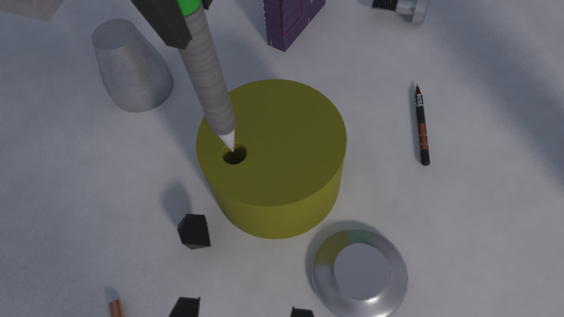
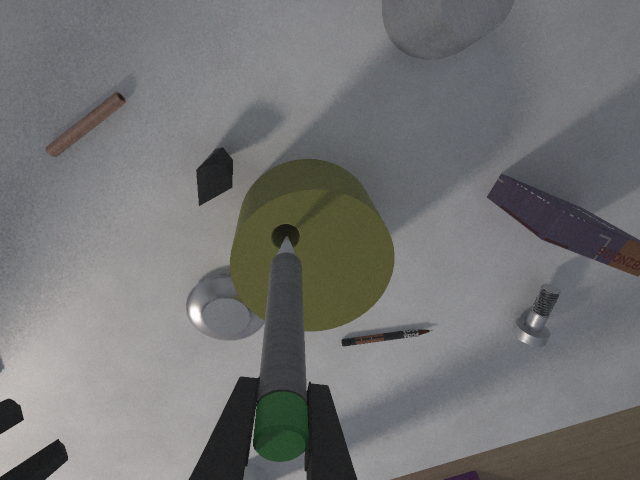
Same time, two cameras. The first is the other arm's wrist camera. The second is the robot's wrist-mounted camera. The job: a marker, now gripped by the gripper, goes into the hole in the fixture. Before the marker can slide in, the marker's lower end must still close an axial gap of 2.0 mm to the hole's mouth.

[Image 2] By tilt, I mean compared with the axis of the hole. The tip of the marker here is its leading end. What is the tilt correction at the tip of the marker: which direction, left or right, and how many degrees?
Left, 1.8°

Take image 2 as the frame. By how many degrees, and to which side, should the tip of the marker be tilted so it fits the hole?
1.8° to the left

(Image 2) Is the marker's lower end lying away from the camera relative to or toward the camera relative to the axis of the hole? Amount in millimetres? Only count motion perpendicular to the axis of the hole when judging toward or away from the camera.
Toward, 0.8 mm
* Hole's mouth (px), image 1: (234, 153)
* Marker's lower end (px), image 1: (232, 150)
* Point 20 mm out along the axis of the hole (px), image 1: (229, 137)
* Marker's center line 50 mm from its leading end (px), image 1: (218, 109)
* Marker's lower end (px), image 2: (286, 237)
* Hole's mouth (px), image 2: (286, 237)
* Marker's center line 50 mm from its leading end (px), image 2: (285, 282)
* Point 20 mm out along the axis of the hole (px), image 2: (286, 252)
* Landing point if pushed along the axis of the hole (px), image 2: (286, 235)
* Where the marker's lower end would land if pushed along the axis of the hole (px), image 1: (233, 152)
